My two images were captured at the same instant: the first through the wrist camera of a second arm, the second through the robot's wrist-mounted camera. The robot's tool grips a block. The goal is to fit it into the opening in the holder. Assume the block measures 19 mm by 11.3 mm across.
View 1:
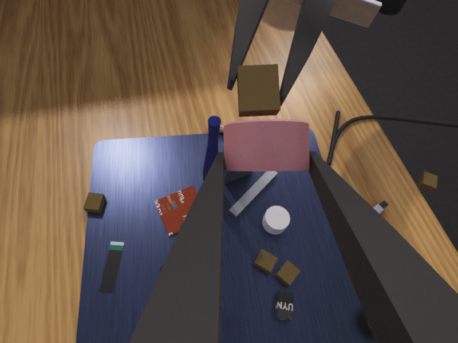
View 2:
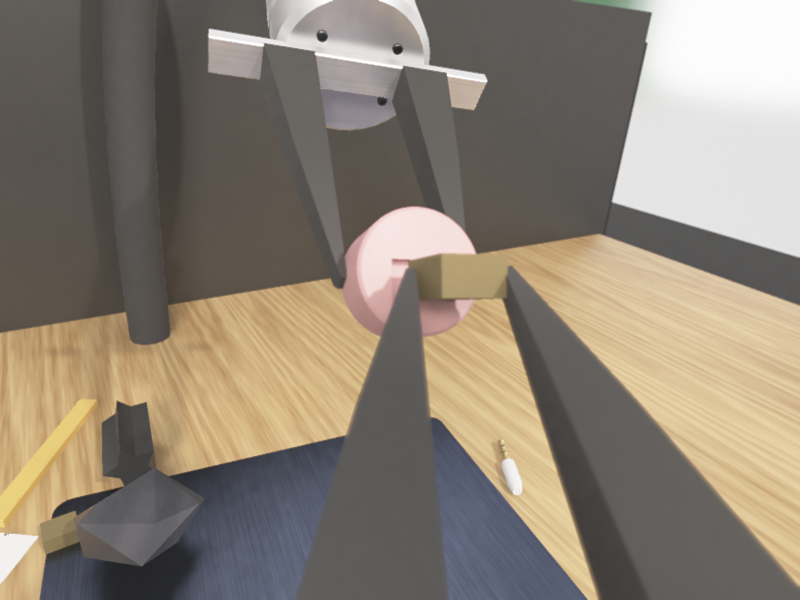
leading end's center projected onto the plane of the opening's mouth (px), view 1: (259, 124)
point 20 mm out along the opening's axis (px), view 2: (452, 269)
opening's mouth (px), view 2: (423, 280)
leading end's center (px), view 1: (258, 113)
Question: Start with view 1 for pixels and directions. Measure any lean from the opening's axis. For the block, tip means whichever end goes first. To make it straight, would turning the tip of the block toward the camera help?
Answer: No
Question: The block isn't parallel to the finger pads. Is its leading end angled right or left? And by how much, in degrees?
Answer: right, 21 deg
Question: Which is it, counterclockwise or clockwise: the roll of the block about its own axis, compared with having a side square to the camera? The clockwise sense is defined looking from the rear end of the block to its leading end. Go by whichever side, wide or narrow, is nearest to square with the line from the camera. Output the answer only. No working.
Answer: counterclockwise
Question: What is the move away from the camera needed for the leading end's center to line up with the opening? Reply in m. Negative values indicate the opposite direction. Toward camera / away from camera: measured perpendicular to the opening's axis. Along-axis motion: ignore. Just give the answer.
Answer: -0.0006
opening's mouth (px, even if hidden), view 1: (263, 124)
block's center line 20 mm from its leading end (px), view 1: (256, 73)
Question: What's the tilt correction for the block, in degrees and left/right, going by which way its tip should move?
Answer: 3° left
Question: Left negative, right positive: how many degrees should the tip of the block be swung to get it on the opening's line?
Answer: -3°
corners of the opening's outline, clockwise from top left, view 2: (391, 258), (453, 261), (455, 301), (392, 300)
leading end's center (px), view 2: (438, 280)
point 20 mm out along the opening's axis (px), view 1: (263, 82)
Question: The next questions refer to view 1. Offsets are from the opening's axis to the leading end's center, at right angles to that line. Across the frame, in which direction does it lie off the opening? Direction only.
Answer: left
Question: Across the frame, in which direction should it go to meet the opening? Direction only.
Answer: right
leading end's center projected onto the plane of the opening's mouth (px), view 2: (430, 283)
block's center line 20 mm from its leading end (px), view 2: (471, 276)
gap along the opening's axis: 0.0055 m
